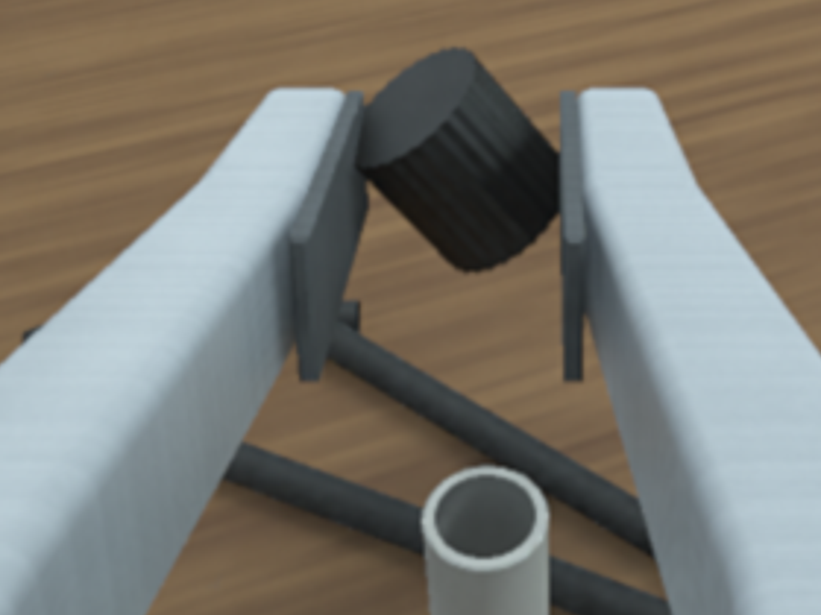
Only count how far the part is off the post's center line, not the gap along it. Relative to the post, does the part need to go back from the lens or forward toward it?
Forward toward the lens, 37 mm.
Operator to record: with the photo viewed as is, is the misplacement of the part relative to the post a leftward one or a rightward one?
Rightward
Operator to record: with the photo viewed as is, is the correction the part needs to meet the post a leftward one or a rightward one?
Leftward
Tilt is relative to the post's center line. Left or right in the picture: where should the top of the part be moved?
Right
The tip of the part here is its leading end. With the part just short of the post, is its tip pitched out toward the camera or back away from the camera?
Out toward the camera
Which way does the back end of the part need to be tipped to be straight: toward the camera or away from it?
The back end needs to be tipped toward the camera.
